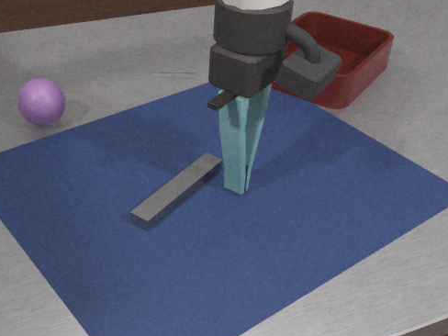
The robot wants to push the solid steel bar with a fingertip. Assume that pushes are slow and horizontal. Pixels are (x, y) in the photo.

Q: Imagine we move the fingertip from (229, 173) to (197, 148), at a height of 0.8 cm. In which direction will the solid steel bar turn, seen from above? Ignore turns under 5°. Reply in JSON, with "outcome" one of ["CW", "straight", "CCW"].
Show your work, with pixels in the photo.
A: In the photo, it goes mostly left.
The center of mass is at (178, 189).
The push's line passes above the center of mass.
Pushing left, above the center of mass, turns it counterclockwise.
Answer: {"outcome": "CCW"}
